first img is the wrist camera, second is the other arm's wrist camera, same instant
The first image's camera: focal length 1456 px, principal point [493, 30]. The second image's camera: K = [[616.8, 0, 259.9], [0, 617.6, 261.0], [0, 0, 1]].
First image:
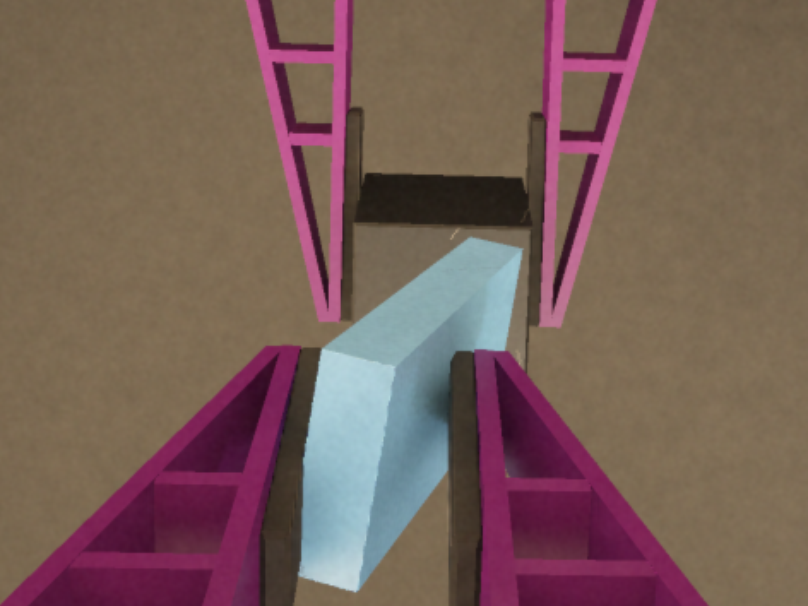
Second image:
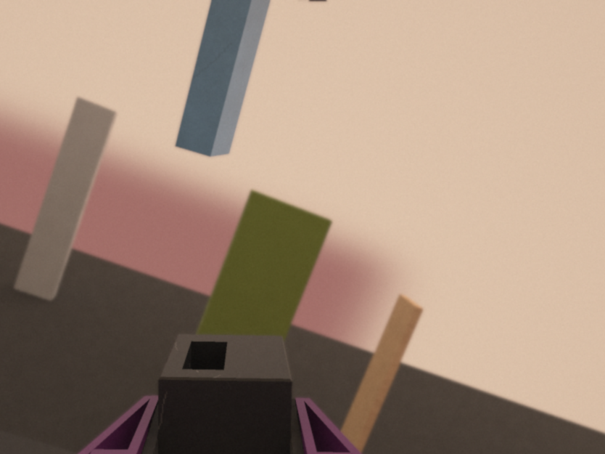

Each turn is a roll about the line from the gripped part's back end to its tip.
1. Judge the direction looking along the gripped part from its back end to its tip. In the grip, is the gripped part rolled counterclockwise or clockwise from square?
clockwise

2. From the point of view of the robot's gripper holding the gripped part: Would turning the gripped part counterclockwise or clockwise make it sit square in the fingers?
counterclockwise

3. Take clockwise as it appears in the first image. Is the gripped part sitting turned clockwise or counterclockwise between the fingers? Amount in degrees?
8° clockwise
